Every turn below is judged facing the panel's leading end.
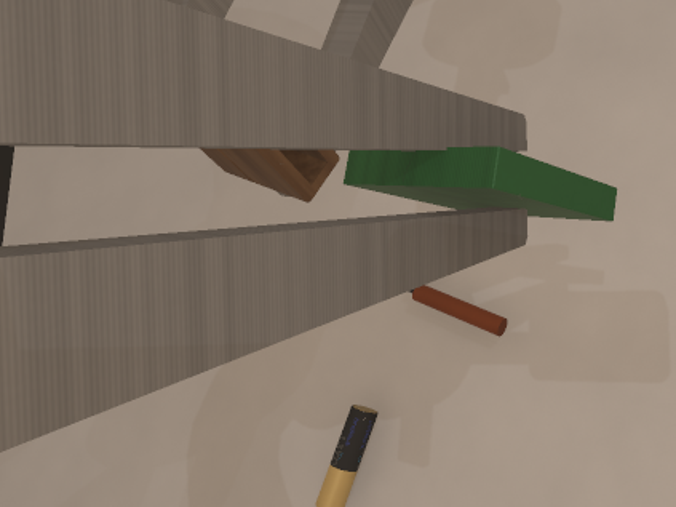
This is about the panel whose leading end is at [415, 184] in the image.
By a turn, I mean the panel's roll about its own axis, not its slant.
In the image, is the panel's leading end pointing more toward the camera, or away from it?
away

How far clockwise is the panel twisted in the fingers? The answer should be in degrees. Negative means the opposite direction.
-13
